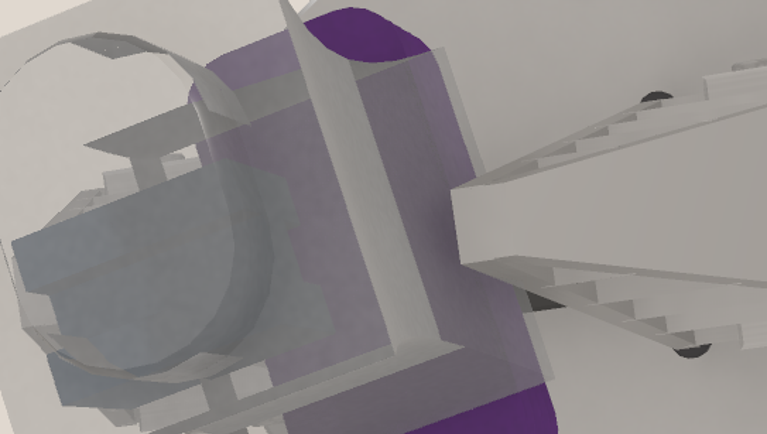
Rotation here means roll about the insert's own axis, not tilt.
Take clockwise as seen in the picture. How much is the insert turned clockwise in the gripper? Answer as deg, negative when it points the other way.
-11.8

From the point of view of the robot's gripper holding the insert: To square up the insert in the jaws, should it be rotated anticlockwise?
yes

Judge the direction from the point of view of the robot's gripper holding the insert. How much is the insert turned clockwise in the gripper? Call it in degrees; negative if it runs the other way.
11.8

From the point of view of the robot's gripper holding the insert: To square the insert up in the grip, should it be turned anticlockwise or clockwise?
anticlockwise
